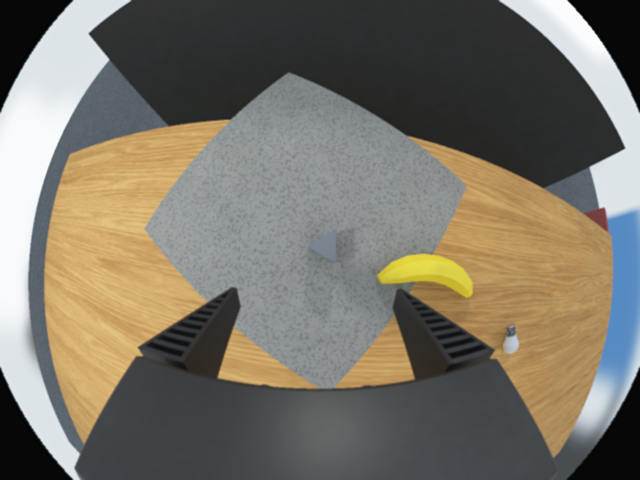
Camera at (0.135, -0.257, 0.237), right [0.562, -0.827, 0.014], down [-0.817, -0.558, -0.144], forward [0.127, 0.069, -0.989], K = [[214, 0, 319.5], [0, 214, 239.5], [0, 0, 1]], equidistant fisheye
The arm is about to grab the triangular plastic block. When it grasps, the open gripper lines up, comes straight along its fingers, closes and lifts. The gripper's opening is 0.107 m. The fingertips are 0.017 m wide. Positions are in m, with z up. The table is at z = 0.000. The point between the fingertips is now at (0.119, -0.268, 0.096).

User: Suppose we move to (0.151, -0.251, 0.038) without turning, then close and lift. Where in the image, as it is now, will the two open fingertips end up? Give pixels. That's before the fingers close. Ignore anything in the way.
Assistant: (265, 252) and (377, 253)

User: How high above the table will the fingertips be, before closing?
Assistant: 0.038 m

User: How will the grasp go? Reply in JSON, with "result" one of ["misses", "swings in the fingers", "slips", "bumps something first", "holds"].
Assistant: {"result": "misses"}

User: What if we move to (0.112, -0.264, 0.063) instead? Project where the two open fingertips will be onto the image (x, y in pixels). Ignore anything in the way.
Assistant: (244, 296) and (373, 298)

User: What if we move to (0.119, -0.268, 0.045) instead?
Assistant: (258, 291) and (375, 292)

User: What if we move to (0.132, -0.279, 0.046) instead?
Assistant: (275, 287) and (392, 286)

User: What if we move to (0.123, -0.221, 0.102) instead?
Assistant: (190, 253) and (344, 256)
